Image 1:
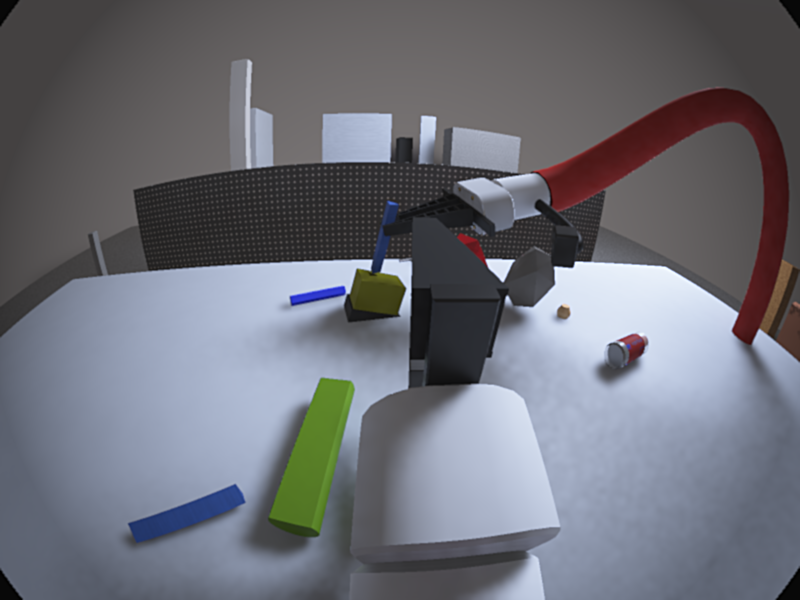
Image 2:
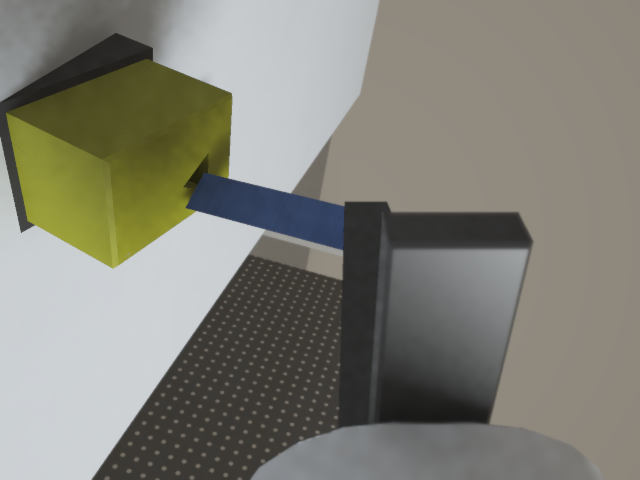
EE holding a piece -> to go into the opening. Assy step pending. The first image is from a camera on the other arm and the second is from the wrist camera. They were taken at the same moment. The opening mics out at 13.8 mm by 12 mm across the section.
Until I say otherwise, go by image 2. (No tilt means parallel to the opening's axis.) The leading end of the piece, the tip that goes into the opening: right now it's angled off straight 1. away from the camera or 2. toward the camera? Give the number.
1
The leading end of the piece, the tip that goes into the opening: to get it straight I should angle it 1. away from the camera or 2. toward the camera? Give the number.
2
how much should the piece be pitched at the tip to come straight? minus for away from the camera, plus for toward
+2°
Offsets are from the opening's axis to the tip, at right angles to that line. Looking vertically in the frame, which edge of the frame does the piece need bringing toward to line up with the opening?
The top edge
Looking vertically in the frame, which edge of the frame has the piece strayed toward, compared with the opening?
The bottom edge
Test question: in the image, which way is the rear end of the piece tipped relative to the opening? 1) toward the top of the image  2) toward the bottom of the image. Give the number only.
1
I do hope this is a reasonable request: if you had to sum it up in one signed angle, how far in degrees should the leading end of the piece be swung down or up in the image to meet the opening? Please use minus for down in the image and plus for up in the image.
+10°
